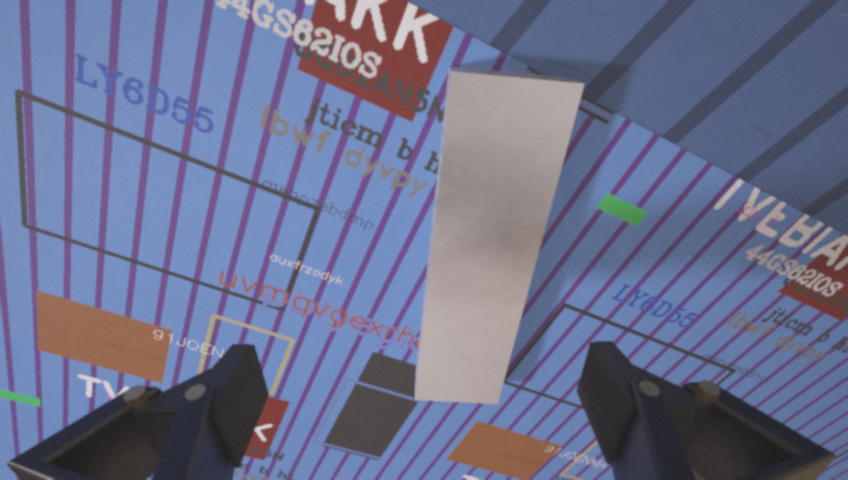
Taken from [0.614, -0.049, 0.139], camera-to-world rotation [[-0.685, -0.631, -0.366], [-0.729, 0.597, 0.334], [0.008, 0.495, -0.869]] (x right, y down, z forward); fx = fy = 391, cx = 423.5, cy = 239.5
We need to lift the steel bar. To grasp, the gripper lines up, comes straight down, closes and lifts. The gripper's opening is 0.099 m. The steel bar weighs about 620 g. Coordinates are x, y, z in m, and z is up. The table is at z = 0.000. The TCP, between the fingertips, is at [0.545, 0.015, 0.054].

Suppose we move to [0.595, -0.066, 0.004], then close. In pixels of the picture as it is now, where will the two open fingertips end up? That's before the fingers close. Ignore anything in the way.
[339, 27] and [664, 26]

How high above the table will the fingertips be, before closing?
0.004 m

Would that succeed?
No.
